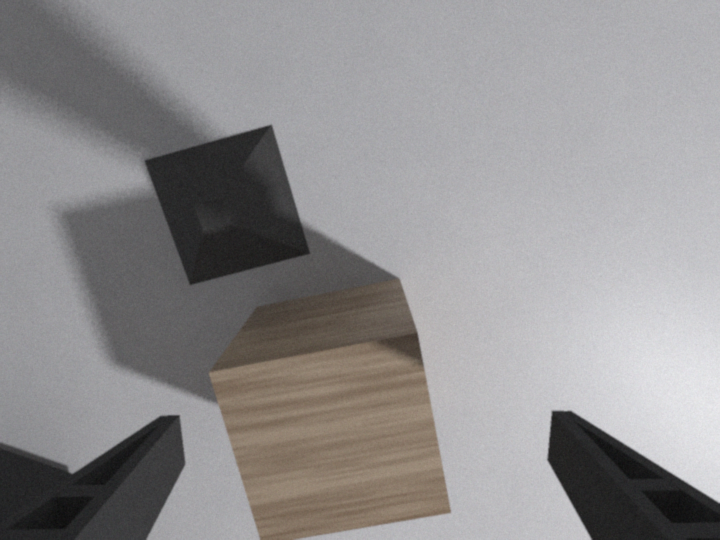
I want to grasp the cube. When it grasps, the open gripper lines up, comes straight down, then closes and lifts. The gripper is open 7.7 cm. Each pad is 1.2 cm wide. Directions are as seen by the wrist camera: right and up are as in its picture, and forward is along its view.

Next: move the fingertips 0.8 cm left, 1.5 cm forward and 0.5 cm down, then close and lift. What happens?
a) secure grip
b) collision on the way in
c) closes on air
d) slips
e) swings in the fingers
c

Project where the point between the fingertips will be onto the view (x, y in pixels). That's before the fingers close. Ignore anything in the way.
[330, 436]

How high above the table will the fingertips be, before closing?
5.4 cm

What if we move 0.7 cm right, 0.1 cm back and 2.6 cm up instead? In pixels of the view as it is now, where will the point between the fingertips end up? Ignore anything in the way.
[397, 316]
